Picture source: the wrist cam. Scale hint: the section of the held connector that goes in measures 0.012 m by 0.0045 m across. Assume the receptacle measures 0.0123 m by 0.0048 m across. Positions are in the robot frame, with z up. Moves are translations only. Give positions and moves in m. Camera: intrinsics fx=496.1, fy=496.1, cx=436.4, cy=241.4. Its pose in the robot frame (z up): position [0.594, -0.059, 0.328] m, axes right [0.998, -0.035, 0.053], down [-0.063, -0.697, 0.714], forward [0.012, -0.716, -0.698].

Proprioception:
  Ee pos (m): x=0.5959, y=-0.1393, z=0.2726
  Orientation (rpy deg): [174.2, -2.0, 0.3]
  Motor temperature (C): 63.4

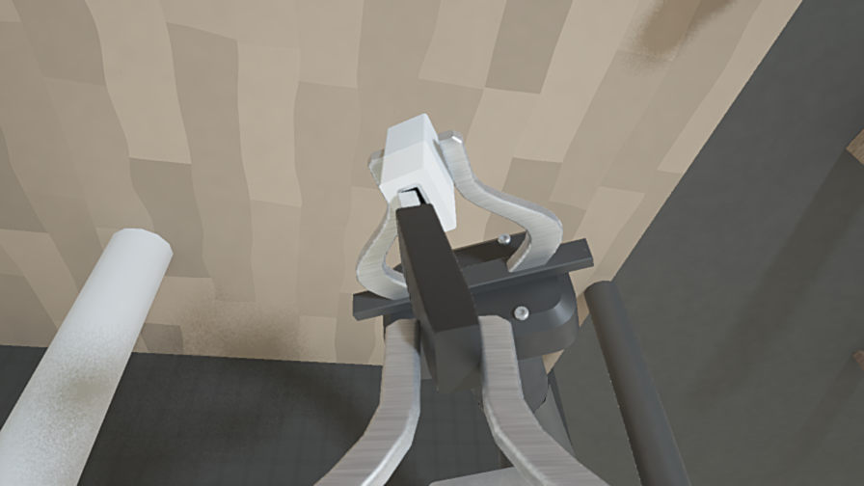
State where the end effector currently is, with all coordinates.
x=0.5959, y=-0.1393, z=0.2726
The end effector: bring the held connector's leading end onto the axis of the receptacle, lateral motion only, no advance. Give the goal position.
x=0.5987, y=-0.1387, z=0.2726
